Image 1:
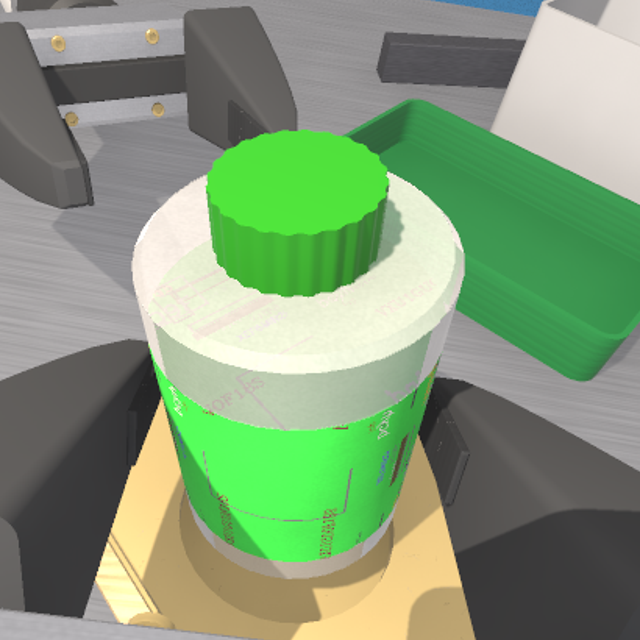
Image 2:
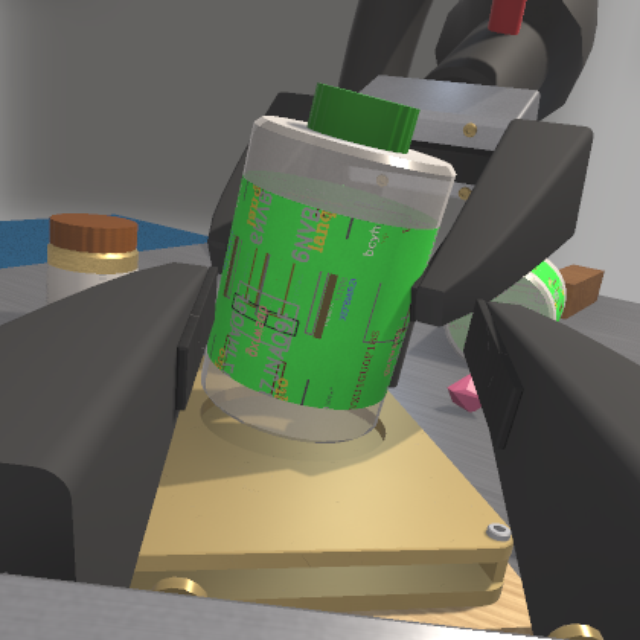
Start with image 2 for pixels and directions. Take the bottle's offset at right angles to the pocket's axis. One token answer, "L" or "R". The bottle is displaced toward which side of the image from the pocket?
L
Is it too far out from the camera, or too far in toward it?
Too far in toward the camera, 5.5 mm.
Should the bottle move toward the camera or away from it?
away
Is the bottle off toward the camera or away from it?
toward
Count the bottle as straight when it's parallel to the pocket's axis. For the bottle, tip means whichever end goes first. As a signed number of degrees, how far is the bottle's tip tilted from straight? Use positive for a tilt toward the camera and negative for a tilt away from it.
-3°
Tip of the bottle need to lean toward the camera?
Yes
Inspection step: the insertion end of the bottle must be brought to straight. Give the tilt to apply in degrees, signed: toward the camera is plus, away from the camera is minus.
3°
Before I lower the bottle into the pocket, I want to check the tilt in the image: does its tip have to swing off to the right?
Yes
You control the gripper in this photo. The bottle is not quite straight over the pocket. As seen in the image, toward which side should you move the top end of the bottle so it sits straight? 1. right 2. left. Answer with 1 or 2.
2
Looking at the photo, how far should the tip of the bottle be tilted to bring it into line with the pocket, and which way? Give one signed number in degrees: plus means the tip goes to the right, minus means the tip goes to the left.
7°
